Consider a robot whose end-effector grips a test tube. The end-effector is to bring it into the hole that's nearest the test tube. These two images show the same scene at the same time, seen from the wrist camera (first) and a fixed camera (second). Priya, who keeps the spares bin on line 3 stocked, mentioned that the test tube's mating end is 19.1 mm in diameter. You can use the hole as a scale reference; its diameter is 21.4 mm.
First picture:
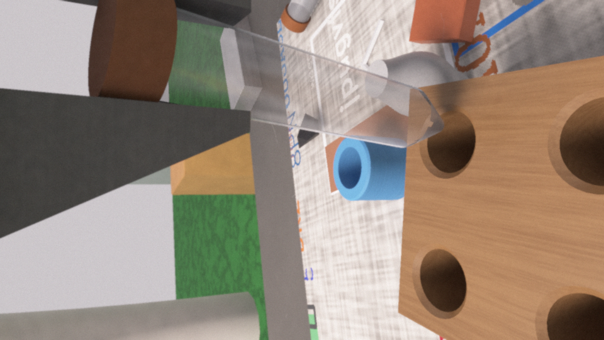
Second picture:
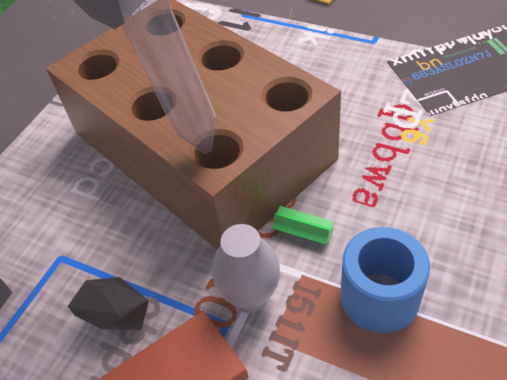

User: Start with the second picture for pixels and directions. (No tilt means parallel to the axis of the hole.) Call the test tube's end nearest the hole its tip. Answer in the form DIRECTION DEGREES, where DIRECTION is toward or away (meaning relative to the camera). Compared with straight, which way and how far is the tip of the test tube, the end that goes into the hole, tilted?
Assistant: toward 6
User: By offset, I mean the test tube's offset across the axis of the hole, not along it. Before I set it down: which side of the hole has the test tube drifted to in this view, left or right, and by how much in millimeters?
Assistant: Left, 4.2 millimeters
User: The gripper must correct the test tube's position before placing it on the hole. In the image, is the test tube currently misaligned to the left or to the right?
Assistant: To the left
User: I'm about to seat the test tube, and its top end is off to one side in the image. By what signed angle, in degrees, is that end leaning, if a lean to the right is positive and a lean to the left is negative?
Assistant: -9°
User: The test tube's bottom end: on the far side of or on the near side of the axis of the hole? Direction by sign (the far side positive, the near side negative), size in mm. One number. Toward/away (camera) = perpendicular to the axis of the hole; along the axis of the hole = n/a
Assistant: -3.1
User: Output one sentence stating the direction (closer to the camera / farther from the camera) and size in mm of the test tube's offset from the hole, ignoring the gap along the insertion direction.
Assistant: The test tube is 3.1 mm closer to the camera.
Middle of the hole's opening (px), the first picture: (445, 141)
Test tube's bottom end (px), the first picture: (438, 125)
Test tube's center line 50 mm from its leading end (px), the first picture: (324, 96)
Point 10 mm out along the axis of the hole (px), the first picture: (423, 140)
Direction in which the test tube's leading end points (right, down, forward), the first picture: [0.80, 0.09, 0.60]
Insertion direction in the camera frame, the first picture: [0.89, 0.02, 0.45]
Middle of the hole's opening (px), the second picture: (216, 148)
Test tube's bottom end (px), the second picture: (207, 149)
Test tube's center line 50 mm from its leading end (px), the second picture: (166, 60)
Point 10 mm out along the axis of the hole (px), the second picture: (213, 133)
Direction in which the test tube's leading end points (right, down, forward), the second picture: [0.26, 0.65, 0.72]
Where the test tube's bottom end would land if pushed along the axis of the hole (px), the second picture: (208, 155)
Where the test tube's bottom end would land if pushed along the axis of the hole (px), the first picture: (446, 126)
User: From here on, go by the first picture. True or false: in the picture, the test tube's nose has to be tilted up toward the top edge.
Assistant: True
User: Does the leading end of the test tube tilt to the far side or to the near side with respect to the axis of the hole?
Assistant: Far side
